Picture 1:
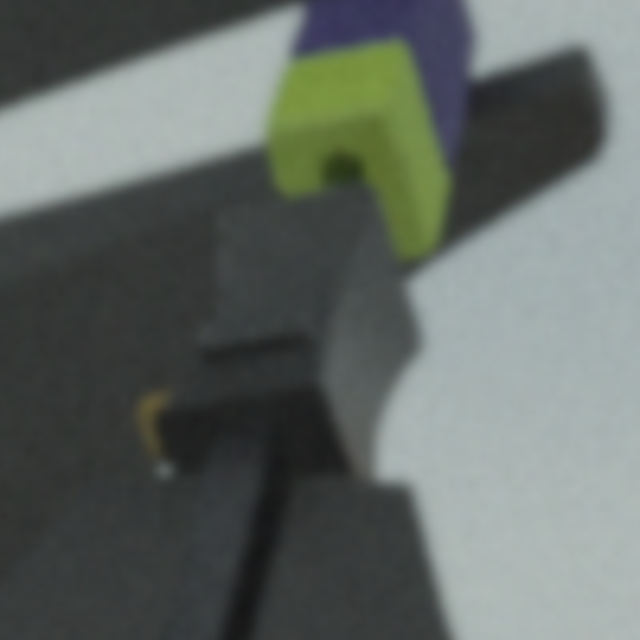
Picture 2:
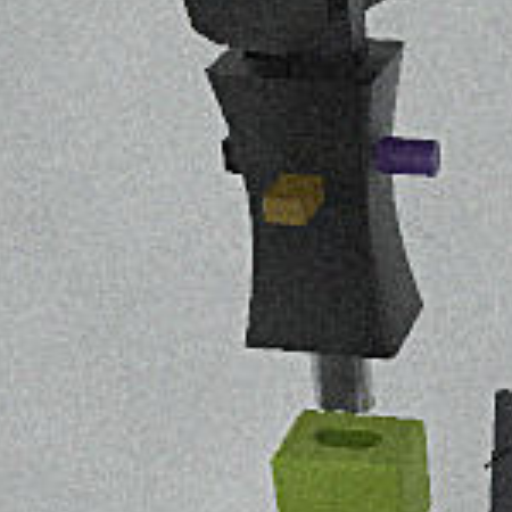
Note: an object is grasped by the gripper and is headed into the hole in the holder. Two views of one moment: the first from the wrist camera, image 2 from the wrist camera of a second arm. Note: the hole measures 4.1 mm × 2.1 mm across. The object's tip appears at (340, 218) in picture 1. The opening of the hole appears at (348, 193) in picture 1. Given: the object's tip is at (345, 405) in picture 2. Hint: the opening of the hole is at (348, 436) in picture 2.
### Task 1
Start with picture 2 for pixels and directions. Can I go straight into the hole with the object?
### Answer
Yes. It's lined up and straight, so push it straight in.
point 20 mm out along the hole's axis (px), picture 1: (283, 434)
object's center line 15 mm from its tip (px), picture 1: (292, 400)
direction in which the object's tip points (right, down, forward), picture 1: [-0.01, -0.53, 0.85]
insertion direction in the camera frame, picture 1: [-0.01, -0.53, 0.85]
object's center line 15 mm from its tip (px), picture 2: (320, 170)
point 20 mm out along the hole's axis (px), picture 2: (312, 123)
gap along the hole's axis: 2.3 mm
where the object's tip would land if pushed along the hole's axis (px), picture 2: (349, 437)
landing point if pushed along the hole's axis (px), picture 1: (347, 194)
